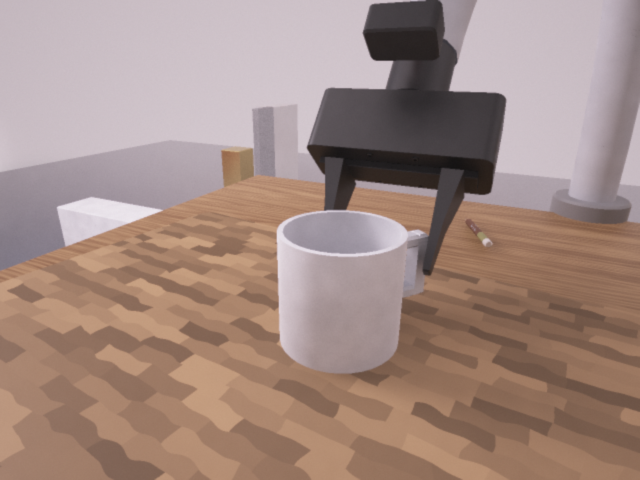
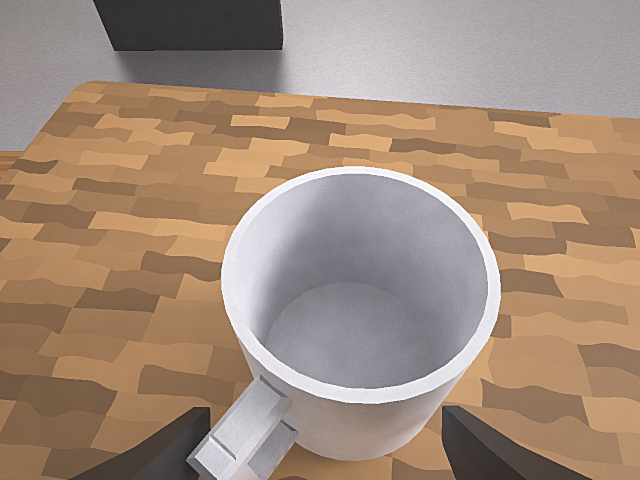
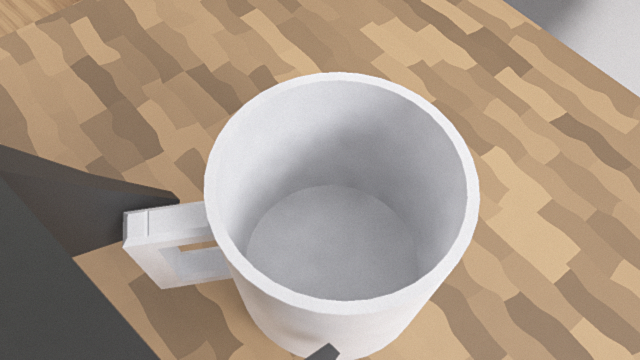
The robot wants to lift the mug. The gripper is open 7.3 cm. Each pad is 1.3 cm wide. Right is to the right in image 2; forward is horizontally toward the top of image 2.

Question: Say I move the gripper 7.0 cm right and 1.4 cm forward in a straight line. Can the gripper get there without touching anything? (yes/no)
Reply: no
